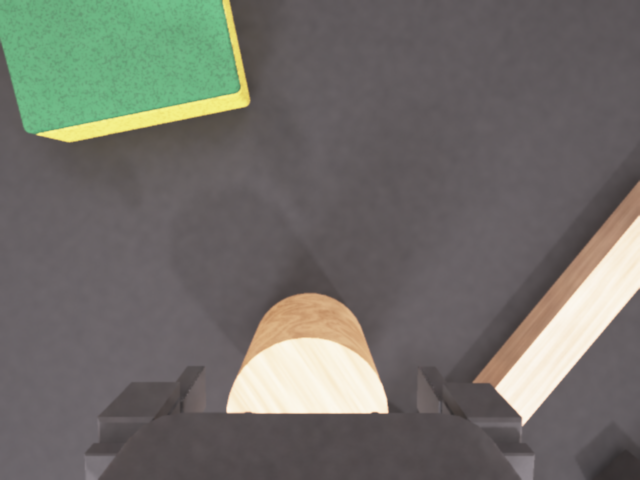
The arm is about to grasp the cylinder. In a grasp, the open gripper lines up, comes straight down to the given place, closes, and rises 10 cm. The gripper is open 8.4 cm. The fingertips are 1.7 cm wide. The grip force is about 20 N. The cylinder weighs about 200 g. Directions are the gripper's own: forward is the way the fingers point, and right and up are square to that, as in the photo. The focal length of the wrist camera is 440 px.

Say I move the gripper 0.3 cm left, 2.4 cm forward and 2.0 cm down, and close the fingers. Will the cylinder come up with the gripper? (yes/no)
yes

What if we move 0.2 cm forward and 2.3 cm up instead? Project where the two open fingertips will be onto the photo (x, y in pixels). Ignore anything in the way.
[204, 327] and [417, 328]

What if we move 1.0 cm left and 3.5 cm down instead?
[182, 470] and [390, 469]

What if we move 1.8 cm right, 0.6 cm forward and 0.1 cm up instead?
[254, 376] and [458, 377]

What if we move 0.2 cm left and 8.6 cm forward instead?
[238, 323] and [380, 324]

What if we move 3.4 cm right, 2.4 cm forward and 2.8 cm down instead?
[293, 422] and [475, 422]

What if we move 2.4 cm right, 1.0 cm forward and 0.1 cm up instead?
[268, 373] and [468, 374]
